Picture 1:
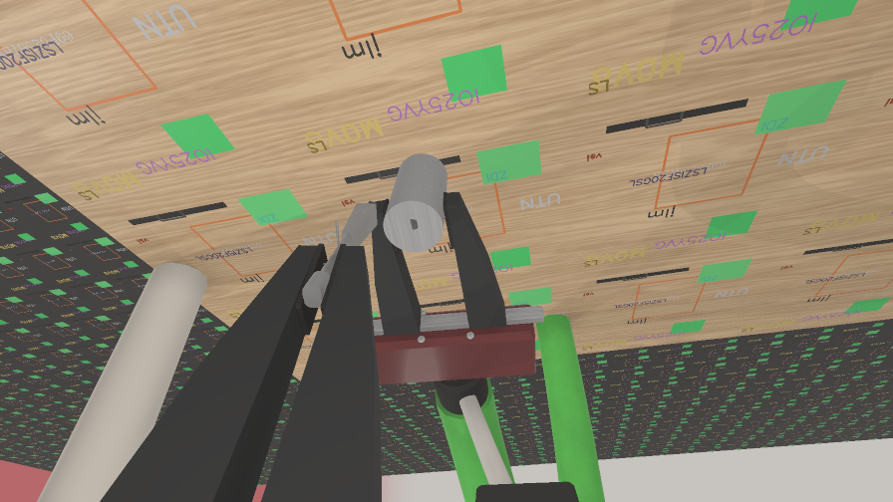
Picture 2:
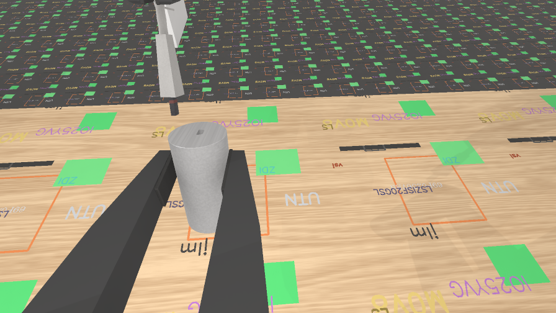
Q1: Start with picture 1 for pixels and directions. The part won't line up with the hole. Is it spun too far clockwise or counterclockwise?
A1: It's spun 9° too far clockwise.

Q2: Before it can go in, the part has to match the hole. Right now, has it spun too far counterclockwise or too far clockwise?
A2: clockwise

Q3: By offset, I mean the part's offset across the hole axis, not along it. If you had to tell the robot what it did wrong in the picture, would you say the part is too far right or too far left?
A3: I'd say it's too far left.

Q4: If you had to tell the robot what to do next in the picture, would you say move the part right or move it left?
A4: I'd say move it right.

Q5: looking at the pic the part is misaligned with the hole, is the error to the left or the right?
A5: to the left

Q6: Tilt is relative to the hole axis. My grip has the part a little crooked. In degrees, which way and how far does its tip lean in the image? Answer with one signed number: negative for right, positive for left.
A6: -4°

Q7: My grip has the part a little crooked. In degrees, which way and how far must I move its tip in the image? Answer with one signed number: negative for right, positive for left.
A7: 4°

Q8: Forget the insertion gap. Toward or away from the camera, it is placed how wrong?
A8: Too much toward the camera

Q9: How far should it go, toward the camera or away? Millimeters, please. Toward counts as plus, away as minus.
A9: -6 mm

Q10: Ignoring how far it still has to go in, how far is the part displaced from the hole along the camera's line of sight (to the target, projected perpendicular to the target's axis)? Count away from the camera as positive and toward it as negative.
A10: -6 mm

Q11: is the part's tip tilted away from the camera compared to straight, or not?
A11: yes

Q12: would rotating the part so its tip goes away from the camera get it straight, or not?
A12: no

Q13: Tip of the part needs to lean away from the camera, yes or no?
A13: No
